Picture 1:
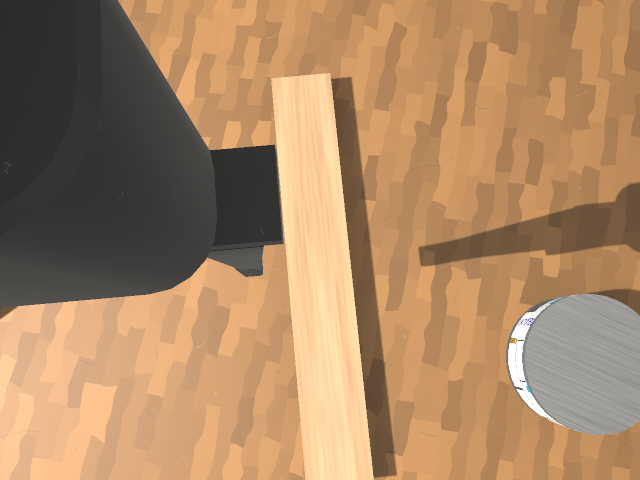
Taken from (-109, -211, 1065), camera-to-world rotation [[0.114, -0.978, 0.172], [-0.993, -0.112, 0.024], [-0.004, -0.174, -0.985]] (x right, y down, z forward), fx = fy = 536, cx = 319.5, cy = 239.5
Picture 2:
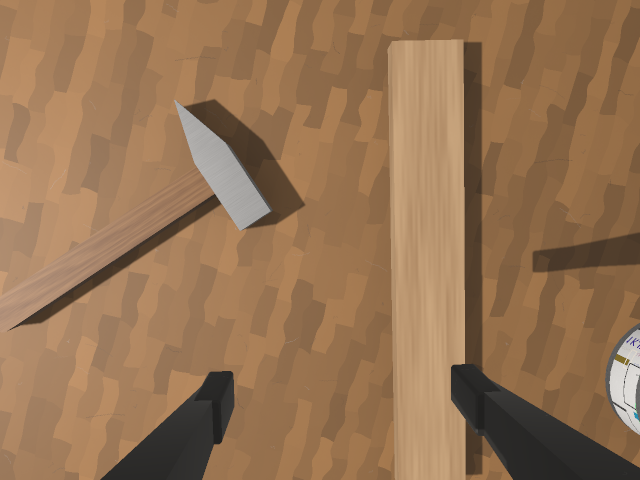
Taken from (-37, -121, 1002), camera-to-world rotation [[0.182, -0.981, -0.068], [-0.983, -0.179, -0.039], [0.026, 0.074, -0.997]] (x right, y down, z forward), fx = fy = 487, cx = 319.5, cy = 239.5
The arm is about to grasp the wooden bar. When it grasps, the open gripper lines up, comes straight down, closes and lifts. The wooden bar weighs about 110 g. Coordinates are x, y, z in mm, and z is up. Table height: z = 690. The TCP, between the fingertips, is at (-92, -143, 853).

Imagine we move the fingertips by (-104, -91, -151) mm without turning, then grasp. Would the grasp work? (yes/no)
yes

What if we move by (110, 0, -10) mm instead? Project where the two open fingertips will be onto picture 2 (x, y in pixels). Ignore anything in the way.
(297, 46) and (509, 43)

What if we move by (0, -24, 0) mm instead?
(310, 402) and (524, 395)
